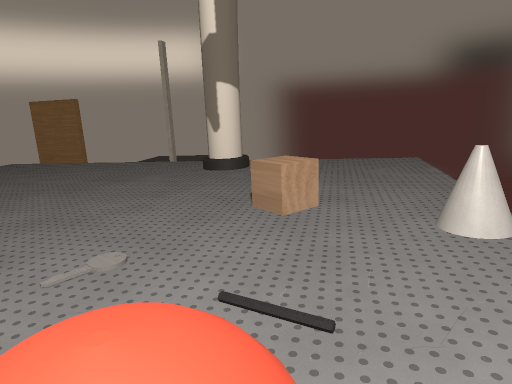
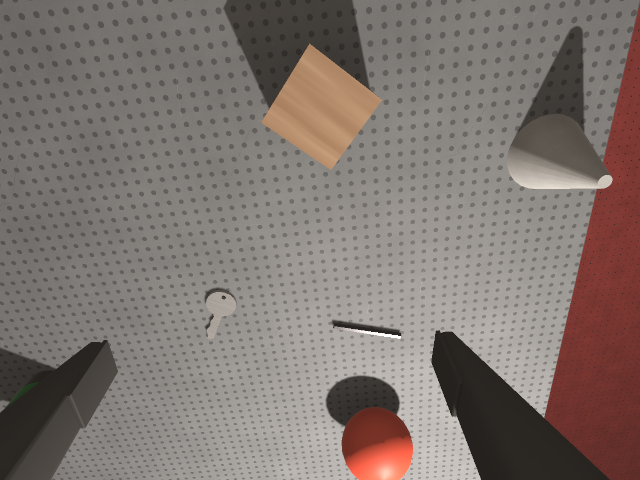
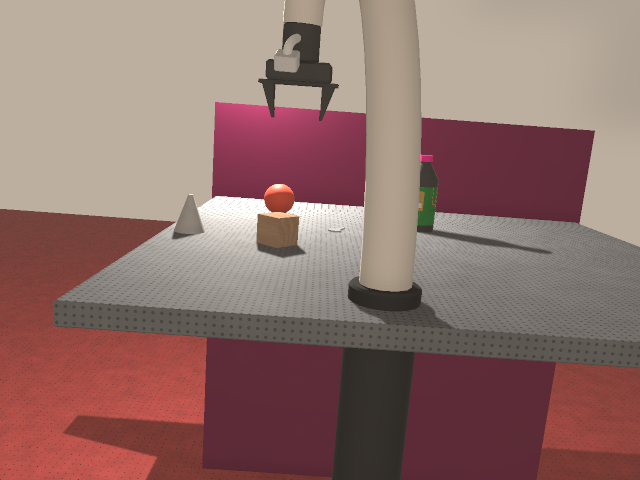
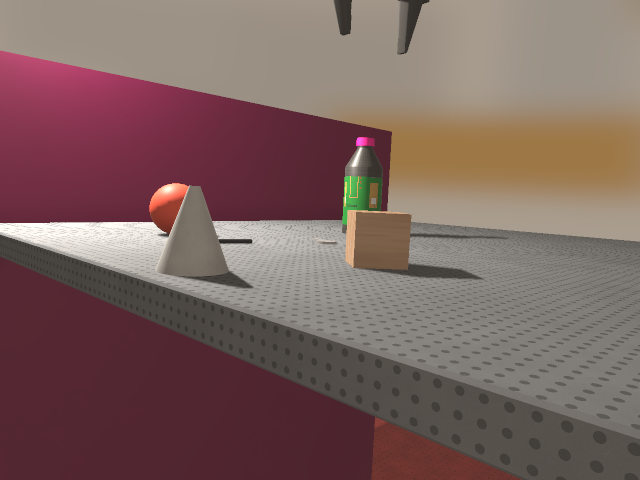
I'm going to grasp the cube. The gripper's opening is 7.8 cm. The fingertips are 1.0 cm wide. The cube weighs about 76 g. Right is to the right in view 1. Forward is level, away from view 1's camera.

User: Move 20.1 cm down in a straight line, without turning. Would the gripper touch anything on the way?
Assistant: No
